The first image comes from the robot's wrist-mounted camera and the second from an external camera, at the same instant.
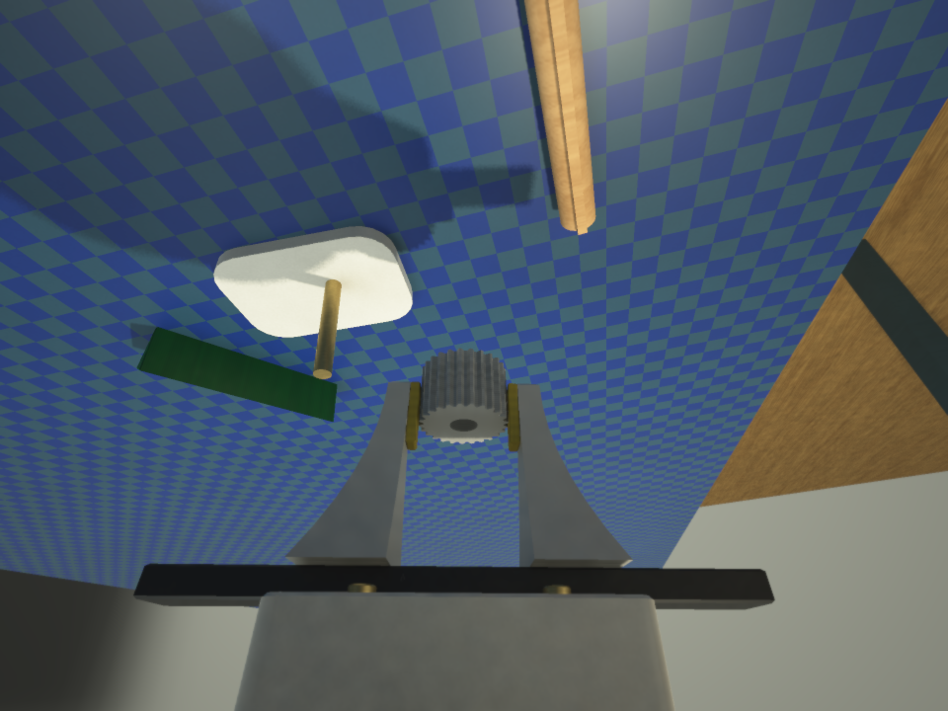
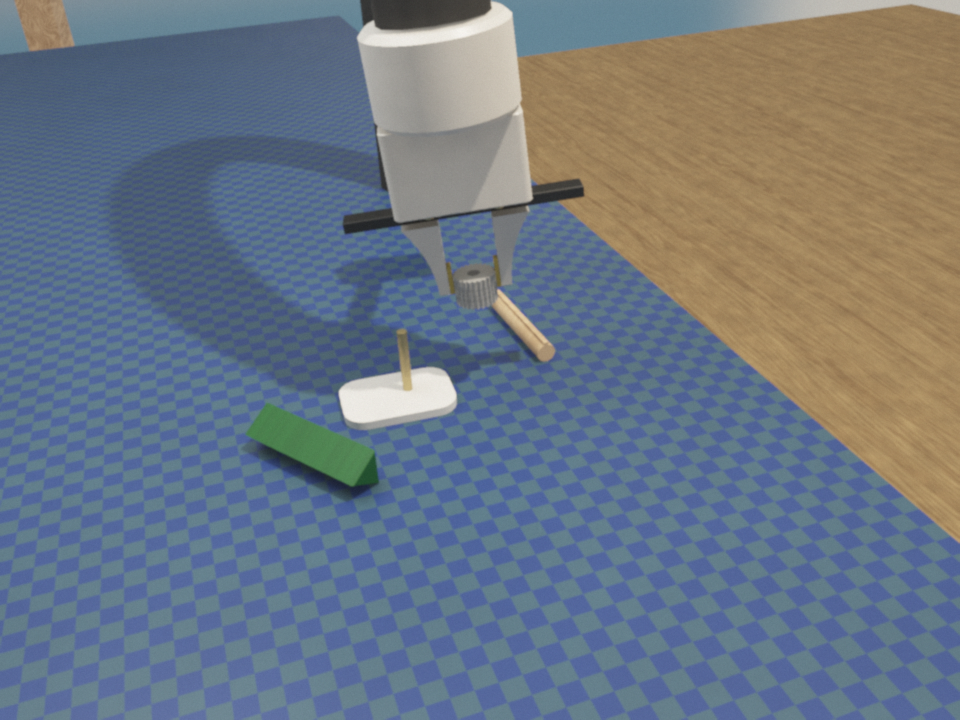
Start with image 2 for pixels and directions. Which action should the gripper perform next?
Tilt the gripped gear's rear end 4.0 degrees right, pivoting on its leading end. Move the gripped gear 40.6 mm left and 11.2 mm toward the camera. Then push it straight on.
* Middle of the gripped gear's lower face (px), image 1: (463, 372)
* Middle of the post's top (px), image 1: (322, 374)
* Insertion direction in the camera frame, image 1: [-0.09, -0.82, 0.57]
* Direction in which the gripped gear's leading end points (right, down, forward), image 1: [-0.01, -0.82, 0.58]
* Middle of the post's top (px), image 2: (401, 331)
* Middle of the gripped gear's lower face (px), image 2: (477, 299)
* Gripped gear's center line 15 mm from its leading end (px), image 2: (473, 273)
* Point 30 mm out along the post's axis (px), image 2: (395, 279)
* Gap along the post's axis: 9.2 mm
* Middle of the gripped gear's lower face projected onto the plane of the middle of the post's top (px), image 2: (478, 314)
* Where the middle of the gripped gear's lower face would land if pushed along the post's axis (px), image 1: (461, 344)

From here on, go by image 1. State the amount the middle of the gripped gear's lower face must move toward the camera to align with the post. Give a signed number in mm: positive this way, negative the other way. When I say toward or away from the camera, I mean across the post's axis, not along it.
-16.7

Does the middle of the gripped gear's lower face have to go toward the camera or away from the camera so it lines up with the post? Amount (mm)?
Away, 16.7 mm
